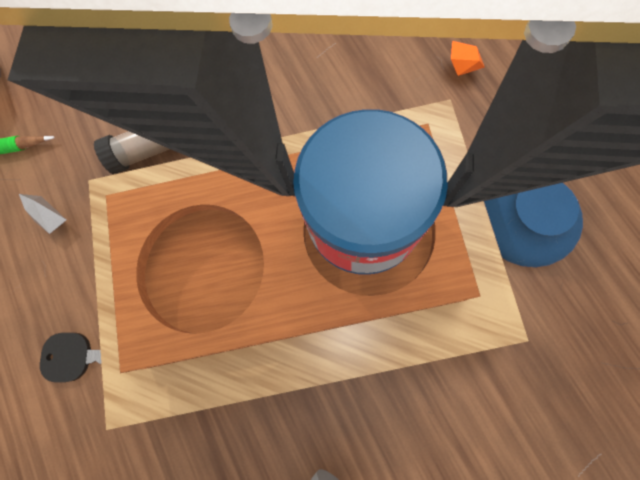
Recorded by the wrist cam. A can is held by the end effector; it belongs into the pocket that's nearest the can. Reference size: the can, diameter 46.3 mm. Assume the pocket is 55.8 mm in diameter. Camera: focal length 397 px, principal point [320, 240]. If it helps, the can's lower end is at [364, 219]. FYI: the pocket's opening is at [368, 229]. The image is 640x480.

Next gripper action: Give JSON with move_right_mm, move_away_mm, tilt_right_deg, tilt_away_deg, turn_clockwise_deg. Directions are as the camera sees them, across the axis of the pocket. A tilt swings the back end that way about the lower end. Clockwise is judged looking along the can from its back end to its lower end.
{"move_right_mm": 2.6, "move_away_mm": -2.6, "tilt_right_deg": 0, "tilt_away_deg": 0, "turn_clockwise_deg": 0}
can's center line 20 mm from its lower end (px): [366, 204]
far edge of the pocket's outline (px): [378, 169]
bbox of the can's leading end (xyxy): [313, 172, 415, 270]
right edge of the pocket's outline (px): [435, 240]
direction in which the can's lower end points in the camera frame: [0.07, 0.23, 0.97]
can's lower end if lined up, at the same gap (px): [369, 226]
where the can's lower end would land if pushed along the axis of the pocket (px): [363, 222]
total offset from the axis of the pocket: 3.7 mm
